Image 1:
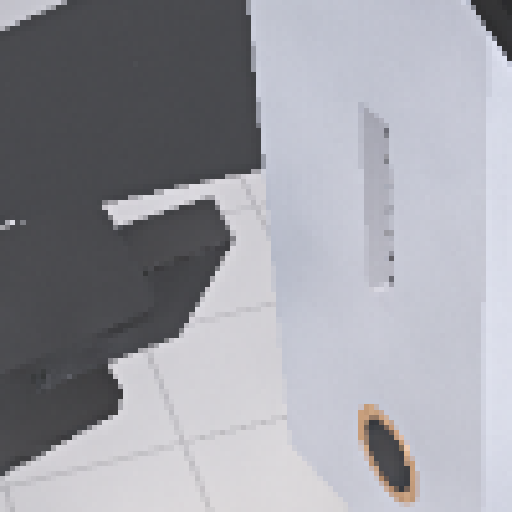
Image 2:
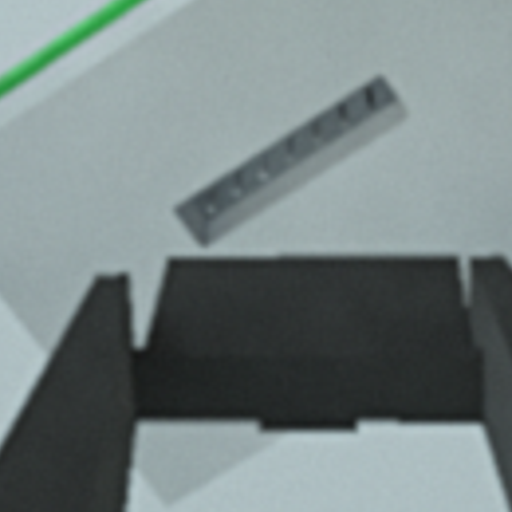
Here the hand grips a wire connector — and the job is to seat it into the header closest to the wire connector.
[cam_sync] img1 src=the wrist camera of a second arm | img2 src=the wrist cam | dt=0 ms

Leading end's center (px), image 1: (195, 269)
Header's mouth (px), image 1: (377, 214)
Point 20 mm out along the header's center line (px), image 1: (251, 267)
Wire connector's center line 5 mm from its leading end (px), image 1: (161, 281)
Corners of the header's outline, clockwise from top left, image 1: (359, 100), (389, 126), (395, 319), (367, 293)
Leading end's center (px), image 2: (312, 281)
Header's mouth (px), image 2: (290, 163)
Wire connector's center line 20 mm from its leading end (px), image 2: (306, 382)
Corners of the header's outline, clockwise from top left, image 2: (170, 208), (381, 72), (412, 116), (202, 250)
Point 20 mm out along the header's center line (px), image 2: (291, 230)
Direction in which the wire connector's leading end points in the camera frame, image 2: [0.08, -0.24, 0.97]
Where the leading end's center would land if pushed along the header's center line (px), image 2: (309, 186)
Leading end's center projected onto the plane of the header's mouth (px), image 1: (362, 200)
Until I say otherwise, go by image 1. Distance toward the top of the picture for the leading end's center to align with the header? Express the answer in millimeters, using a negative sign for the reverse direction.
-2.5
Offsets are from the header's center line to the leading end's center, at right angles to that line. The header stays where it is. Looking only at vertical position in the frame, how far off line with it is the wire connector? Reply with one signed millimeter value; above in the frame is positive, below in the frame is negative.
+2.5 mm
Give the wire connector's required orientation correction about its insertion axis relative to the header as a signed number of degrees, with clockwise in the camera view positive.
-32°
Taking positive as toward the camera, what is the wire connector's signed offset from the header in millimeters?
-3.1 mm
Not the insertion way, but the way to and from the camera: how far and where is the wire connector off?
3.1 mm too far from the camera
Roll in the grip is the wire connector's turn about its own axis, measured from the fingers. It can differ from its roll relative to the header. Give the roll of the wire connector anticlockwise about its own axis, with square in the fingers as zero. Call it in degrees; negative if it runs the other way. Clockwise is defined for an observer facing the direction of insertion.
0
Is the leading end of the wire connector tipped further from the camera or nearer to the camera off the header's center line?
Further
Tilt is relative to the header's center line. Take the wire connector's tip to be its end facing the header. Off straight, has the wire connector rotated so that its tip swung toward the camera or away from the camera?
Away from the camera
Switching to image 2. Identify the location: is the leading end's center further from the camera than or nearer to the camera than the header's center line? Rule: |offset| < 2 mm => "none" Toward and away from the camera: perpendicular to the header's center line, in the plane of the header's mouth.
Further
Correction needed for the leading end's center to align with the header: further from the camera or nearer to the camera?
Nearer
